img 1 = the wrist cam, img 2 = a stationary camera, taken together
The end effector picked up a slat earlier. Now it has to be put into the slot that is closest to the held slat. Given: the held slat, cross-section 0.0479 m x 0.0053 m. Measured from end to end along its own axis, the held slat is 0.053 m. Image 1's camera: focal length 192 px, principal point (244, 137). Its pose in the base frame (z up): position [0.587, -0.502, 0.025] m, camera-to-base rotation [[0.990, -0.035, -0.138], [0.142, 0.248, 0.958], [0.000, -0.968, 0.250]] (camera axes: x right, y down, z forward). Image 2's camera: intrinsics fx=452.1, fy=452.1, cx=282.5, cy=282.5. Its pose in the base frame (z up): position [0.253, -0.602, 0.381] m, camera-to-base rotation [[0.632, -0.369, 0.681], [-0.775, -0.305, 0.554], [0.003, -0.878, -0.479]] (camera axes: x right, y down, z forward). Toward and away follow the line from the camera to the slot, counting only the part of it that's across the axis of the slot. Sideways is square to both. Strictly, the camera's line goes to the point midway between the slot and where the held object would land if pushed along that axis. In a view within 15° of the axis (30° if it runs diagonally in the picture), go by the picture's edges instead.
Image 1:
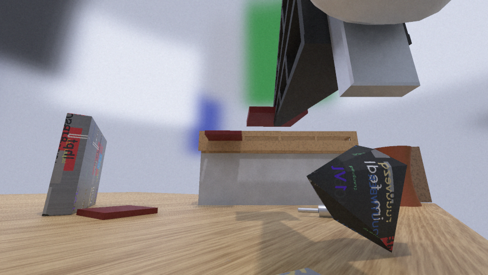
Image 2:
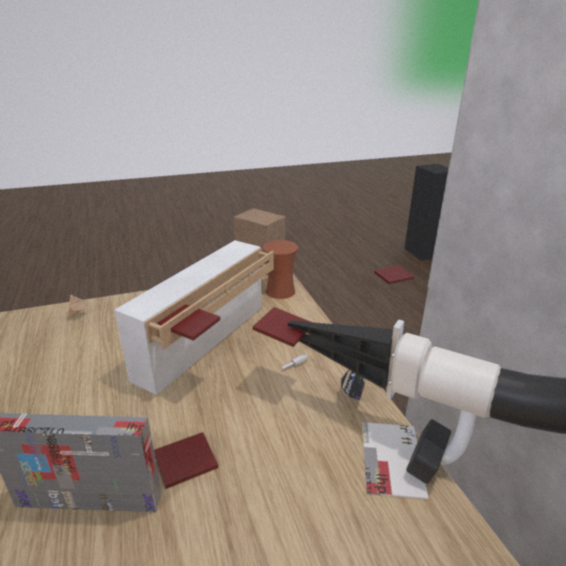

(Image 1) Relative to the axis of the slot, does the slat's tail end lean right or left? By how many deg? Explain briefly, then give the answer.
Leading end at (268, 124)
30 mm back along its center line: (273, 117)
If it were straight, that would be at (272, 114)
The difference has a component of 1.9 px right
At about 1.08 px/mm, that's 1.9 / 1.08 = 1.8 mm
Its tail end leans asin(1.8 / 30) = 3° that way, so its leading end points left
So: 3 deg right
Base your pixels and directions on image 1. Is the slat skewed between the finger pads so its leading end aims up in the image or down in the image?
up
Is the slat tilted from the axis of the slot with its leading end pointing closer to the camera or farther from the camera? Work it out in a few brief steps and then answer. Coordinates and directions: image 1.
If it were straight, the slat would be seen about 20° from end-on
It's seen about 16° from end-on
Its tail end leans 20 - 16 = 4° closer to the camera, so its leading end points farther from the camera
So: farther
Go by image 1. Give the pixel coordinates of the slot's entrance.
(261, 138)
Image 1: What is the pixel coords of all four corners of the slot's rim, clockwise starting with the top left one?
(244, 136), (278, 136), (278, 140), (244, 140)
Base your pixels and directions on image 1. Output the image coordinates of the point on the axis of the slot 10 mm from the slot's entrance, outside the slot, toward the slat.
(262, 136)
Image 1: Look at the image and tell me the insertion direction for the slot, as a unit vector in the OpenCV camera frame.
[-0.01, 0.25, 0.97]
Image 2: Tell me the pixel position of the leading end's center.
(263, 317)
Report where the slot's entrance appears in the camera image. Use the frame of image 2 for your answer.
(214, 300)
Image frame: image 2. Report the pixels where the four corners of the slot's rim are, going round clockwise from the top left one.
(201, 306), (226, 289), (226, 293), (201, 311)
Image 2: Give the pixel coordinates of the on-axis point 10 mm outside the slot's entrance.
(220, 302)
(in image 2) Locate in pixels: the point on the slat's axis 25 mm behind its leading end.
(281, 325)
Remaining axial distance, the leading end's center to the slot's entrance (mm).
72.4 mm
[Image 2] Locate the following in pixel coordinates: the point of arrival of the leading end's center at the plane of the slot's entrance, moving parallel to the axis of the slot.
(214, 301)
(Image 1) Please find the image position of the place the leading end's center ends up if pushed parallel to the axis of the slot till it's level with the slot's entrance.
(261, 140)
